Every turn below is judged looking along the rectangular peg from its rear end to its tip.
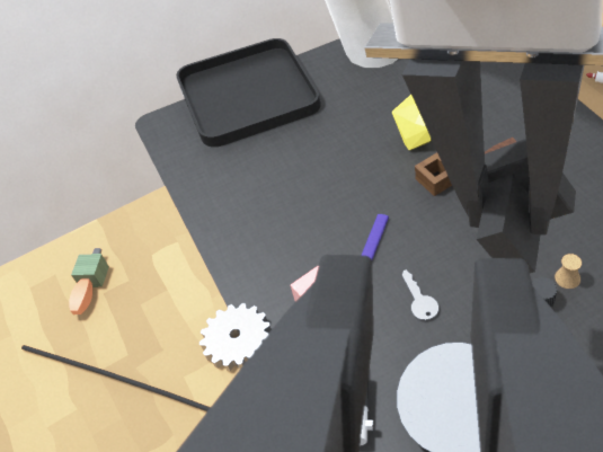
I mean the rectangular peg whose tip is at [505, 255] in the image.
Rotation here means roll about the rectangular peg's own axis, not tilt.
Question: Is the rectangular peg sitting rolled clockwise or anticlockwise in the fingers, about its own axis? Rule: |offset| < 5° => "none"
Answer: clockwise
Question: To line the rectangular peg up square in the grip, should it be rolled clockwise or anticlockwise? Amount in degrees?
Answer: anticlockwise, 28°
